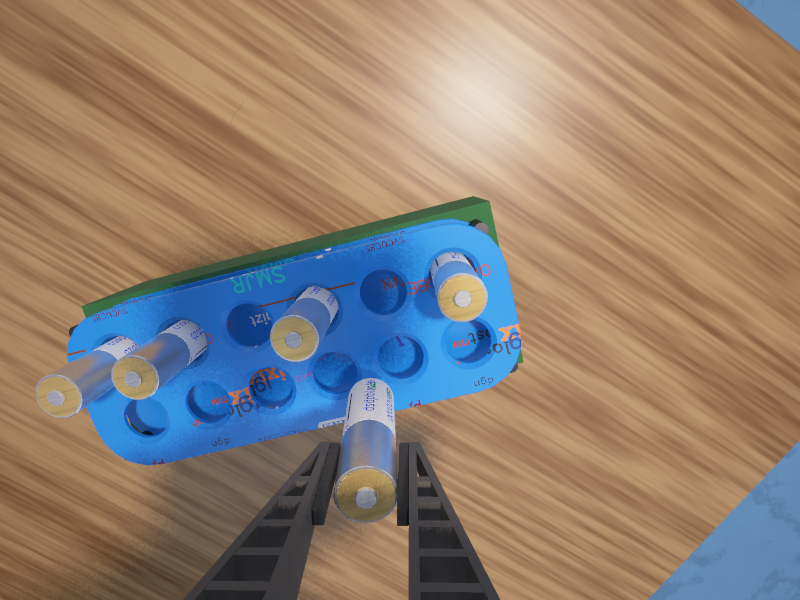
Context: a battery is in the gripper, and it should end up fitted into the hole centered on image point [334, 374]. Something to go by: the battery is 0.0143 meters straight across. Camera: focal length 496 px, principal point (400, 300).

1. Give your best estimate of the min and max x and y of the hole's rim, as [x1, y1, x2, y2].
[311, 353, 357, 395]

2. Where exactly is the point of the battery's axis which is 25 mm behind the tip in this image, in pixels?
(369, 438)

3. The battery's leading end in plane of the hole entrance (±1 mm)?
No

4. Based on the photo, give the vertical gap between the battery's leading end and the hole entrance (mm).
23

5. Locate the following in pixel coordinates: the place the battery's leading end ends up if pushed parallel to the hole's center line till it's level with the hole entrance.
(375, 371)

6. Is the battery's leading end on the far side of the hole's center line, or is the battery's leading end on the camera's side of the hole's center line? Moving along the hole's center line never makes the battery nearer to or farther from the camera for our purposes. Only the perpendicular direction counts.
Camera's side

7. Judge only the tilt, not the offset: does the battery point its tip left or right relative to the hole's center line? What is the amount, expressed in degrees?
3 deg left
